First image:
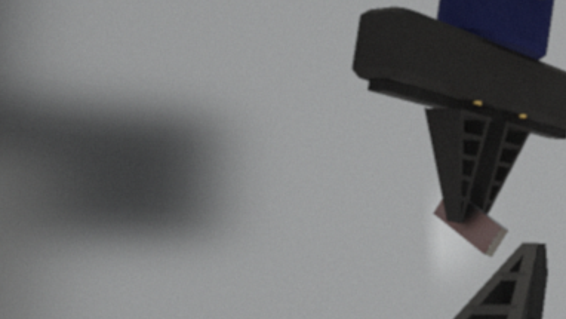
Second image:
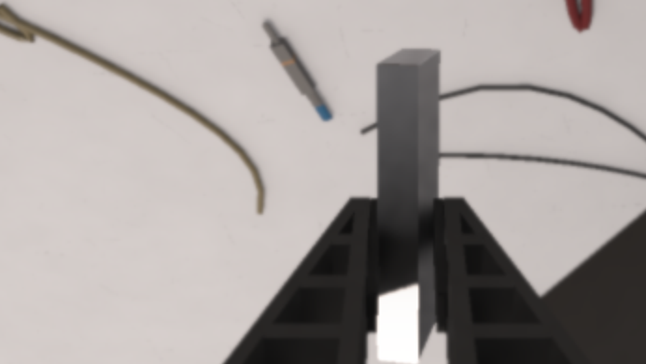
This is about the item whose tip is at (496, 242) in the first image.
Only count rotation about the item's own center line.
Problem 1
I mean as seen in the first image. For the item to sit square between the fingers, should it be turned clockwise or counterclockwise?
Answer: Counterclockwise

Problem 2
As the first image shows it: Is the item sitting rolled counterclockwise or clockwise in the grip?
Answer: Clockwise
